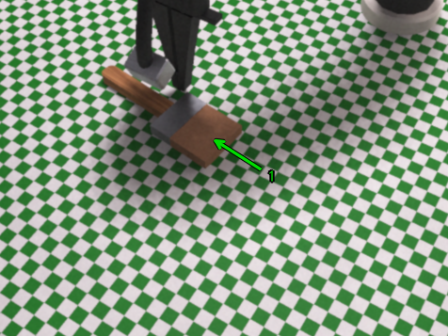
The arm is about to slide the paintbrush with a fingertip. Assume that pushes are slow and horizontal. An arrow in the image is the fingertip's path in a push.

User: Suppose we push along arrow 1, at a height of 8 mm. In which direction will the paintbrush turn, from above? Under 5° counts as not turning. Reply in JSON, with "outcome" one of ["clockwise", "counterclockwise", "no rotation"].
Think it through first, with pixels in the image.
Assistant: The push goes from (260, 168) to (215, 140).
In the image, it goes mostly left.
The center of mass is at (175, 116).
The push's line passes through the center of mass.
Pushing left, through the center of mass, slides it with almost no turn.
Answer: {"outcome": "no rotation"}
